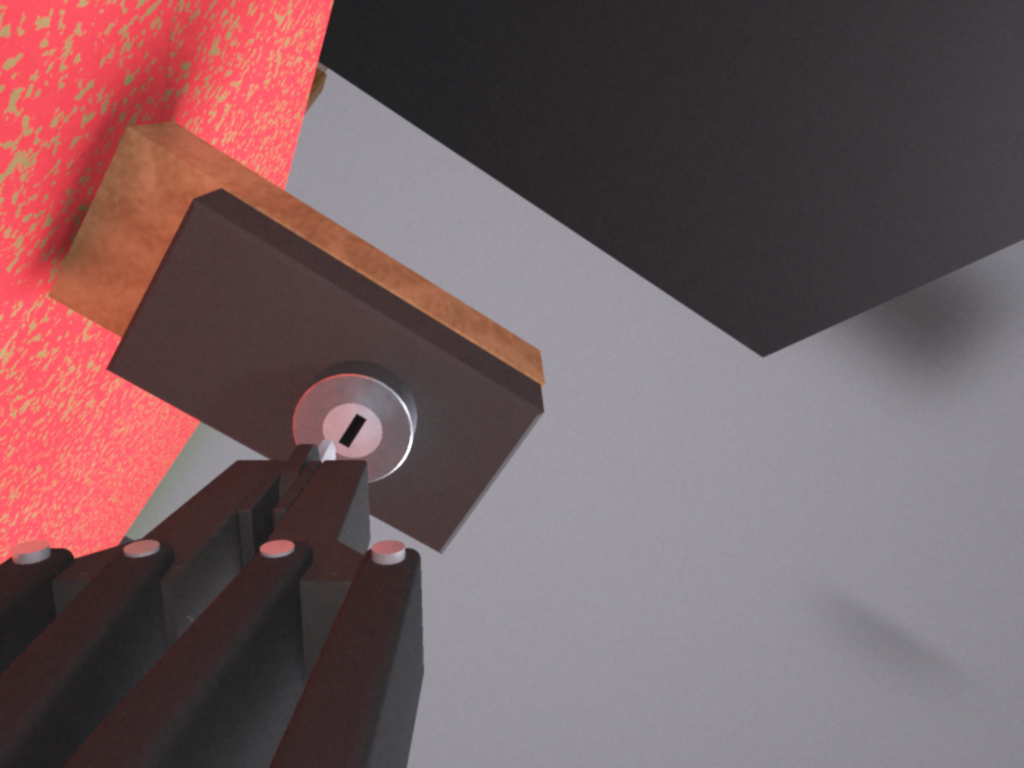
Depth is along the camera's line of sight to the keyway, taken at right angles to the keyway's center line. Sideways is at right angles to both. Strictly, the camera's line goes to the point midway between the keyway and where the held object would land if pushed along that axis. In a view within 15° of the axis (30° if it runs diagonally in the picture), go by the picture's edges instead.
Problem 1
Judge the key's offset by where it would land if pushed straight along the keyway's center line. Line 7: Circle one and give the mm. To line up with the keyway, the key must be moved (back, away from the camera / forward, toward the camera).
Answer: Forward, toward the camera, 3.2 mm
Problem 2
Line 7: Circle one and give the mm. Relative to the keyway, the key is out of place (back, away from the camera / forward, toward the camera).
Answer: Back, away from the camera, 3.2 mm
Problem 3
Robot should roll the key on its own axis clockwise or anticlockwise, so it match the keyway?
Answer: clockwise
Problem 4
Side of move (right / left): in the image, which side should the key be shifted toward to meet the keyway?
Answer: Right
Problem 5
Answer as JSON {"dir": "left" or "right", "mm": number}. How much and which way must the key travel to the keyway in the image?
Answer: {"dir": "right", "mm": 2.6}
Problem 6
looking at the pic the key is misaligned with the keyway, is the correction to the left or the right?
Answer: to the right
